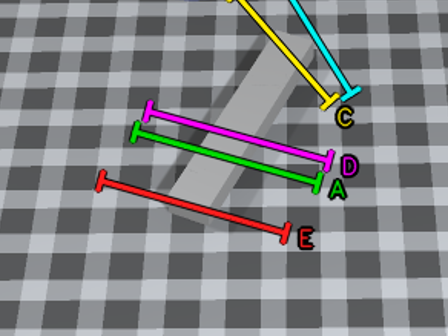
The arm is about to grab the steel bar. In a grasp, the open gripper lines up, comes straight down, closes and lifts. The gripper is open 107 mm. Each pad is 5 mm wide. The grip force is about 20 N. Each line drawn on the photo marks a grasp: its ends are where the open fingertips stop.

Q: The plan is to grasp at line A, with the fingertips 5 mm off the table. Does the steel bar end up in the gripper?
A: Yes
